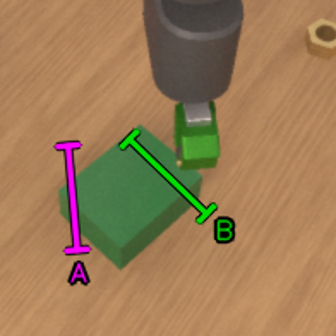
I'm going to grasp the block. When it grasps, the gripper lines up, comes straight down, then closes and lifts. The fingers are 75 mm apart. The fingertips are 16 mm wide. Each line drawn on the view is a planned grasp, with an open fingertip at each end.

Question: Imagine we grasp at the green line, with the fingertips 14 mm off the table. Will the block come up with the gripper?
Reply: Yes.
